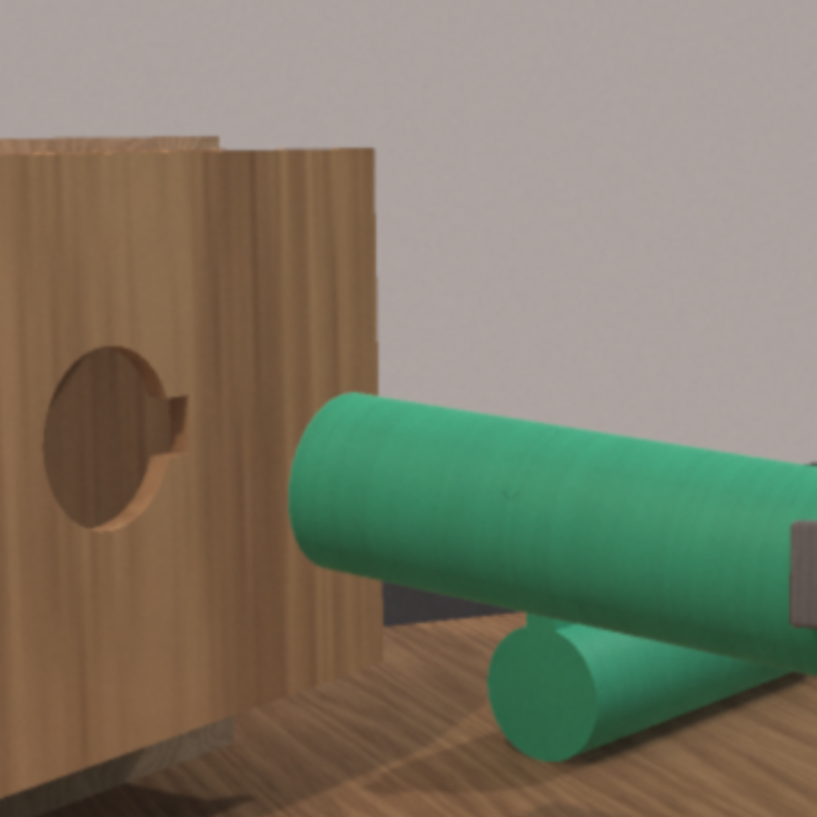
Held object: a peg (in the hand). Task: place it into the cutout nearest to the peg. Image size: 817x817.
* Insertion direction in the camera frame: [-0.83, -0.05, 0.56]
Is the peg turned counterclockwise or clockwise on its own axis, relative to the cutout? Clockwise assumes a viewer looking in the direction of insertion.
Clockwise
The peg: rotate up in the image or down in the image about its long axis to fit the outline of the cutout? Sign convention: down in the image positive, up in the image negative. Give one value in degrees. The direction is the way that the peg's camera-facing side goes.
8
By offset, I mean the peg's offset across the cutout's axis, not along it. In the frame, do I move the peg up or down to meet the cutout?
up
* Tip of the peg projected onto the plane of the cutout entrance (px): [129, 460]
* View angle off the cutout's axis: 47°
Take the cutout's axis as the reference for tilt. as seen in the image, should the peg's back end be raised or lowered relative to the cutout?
it should be raised.
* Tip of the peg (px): [344, 481]
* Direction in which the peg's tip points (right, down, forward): [-0.82, -0.12, 0.55]
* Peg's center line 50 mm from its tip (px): [619, 533]
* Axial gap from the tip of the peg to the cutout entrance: 45 mm
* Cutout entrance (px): [109, 438]
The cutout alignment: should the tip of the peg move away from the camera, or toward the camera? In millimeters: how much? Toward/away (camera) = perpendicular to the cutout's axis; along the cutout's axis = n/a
Toward, 5 mm
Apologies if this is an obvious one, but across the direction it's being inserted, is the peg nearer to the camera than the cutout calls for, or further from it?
further
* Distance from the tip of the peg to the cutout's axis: 6 mm
